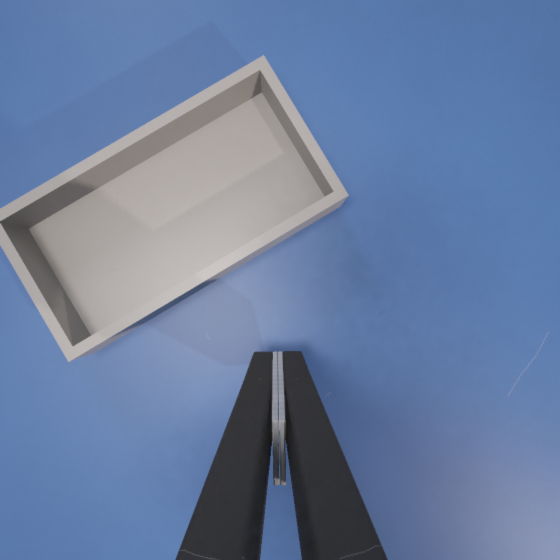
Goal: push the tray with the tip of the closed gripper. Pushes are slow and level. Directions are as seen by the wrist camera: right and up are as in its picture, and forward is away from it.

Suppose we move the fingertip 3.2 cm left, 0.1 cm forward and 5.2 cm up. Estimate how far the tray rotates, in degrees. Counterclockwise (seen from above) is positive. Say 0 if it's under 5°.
0

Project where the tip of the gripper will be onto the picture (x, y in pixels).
[194, 238]

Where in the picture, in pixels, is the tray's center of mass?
[176, 213]

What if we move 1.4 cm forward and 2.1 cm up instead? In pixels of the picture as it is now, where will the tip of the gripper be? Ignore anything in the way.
[278, 317]

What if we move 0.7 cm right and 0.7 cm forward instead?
[295, 371]

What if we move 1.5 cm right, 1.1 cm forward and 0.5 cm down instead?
[315, 383]

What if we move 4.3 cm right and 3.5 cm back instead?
[428, 408]
